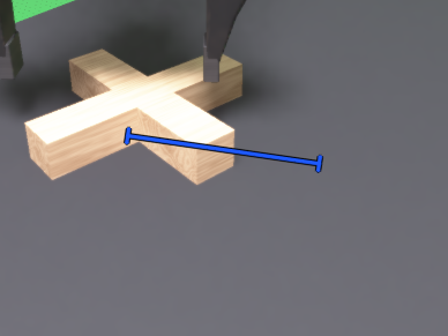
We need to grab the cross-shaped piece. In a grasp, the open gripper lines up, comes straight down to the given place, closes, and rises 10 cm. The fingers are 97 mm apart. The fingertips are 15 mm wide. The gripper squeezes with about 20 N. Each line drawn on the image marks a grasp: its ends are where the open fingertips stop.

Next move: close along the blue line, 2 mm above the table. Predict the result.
A finger hits the cross-shaped piece on the way in.
